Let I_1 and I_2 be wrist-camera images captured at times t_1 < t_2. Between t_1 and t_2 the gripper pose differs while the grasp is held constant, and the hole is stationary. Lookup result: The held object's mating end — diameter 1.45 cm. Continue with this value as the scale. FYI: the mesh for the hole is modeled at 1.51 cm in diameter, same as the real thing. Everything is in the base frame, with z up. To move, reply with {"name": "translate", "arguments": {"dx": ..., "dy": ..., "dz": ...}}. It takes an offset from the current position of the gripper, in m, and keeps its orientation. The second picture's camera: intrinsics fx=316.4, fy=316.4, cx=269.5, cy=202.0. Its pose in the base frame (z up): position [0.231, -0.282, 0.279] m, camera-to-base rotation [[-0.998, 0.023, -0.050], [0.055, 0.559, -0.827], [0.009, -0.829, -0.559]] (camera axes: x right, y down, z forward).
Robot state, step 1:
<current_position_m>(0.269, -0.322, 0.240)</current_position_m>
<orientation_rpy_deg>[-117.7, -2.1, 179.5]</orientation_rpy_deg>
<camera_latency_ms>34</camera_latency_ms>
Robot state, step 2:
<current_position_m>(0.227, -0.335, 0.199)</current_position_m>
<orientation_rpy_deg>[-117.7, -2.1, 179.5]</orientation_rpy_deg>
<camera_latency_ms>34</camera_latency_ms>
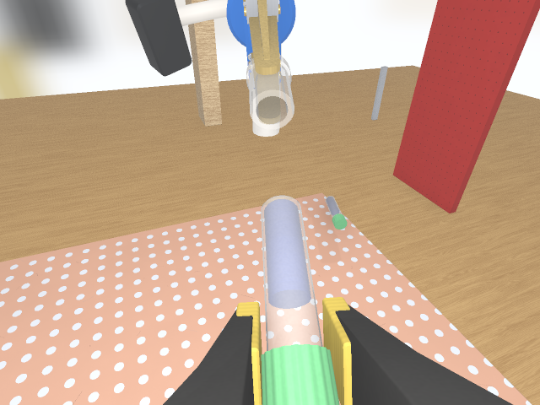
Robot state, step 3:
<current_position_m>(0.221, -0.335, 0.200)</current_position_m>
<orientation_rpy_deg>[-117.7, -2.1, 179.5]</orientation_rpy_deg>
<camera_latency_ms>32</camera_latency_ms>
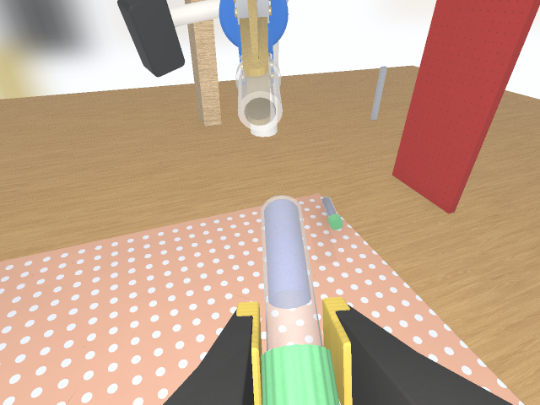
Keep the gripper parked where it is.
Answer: {"name": "translate", "arguments": {"dx": 0.000, "dy": 0.000, "dz": 0.000}}
